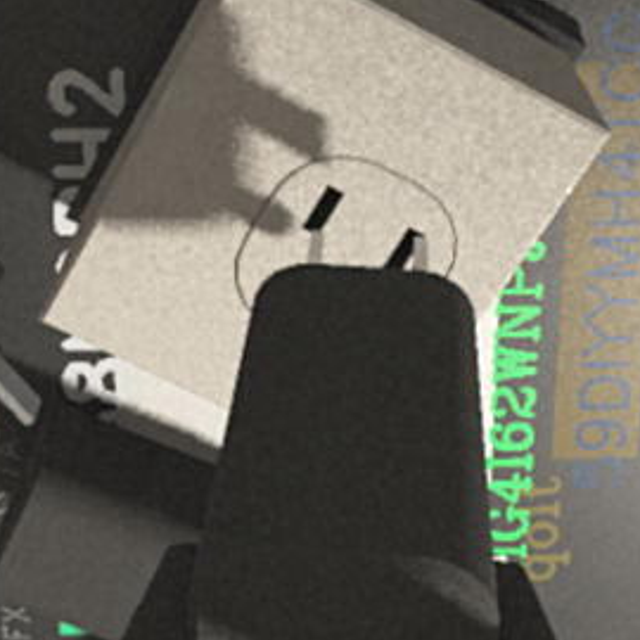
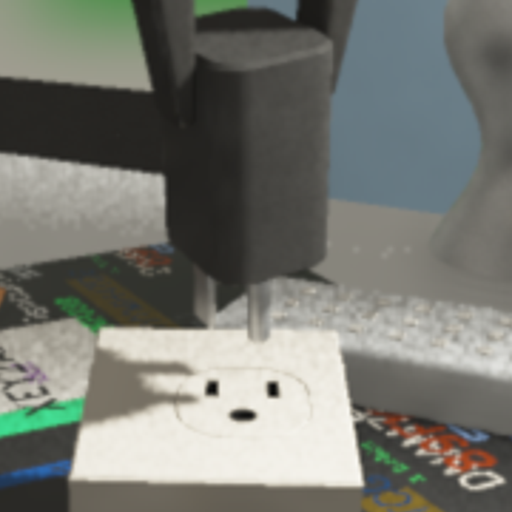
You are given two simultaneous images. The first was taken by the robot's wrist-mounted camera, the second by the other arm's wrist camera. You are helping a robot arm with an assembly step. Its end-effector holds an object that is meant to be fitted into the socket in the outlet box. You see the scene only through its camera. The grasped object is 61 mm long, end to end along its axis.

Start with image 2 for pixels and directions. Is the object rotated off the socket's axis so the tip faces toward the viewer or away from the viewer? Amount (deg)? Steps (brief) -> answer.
If it were straight, the object would be seen about 64° from end-on
It's seen about 59° from end-on
Its rear end leans 64 - 59 = 5° toward the viewer, so its tip points away from the viewer
Answer: Away, 5°
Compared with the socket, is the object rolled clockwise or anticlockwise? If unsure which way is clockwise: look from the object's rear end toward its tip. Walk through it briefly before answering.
Across its tip, its midline runs from [213, 334] to [275, 316]
Matched to the socket, that would run from [210, 325] to [280, 324]
So it's rolled about 28° anticlockwise
Answer: Anticlockwise
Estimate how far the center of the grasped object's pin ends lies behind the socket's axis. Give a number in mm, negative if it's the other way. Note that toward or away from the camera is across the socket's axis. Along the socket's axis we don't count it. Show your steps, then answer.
Image 2: tip at [245, 325], socket at [242, 401]
Image 1: tip at [366, 289], socket at [344, 260]
Let g be the gap along the axis, d the offset away from image 2's camera, and s the offset to the right in image 2
s ≈ 0.1 mm
In image 2 it looks 15.5 mm out along the axis: 0.87 g + 0.49 d = 15.5
In image 1 it looks 3.7 mm out along the axis: 0.47 g - 0.74 d + 0.47 s = 3.7
Solving: g = 15.2 mm, d = 4.7 mm
Answer: +4.7
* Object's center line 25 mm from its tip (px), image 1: [357, 418]
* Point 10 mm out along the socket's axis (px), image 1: [345, 297]
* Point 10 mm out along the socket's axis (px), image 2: [243, 358]
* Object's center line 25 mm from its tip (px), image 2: [244, 214]
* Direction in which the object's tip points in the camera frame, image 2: [0.08, 0.84, 0.53]
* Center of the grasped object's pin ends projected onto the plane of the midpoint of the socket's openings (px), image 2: [243, 390]
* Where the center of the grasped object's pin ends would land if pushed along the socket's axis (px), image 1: [363, 234]
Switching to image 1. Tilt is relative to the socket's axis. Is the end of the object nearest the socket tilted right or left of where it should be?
right
